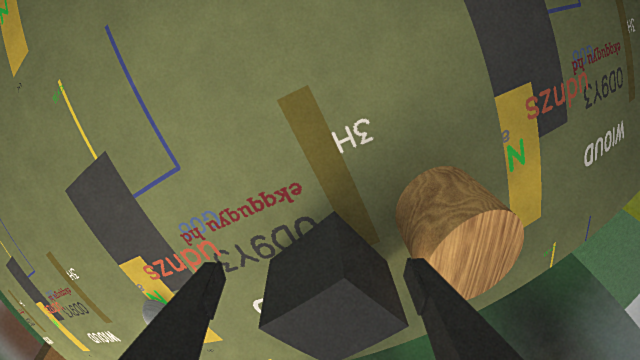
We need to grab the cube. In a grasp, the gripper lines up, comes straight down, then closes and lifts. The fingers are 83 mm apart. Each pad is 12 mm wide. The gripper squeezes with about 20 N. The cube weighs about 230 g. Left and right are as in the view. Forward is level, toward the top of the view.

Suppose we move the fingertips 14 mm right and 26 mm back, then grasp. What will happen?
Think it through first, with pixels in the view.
Open fingertips: [261, 307] and [420, 299]
Their height above the table: 67 mm
Way in: clear.
Between the pads: nothing. They close 3 mm short of it.
Answer: The fingers miss it, and close on air.
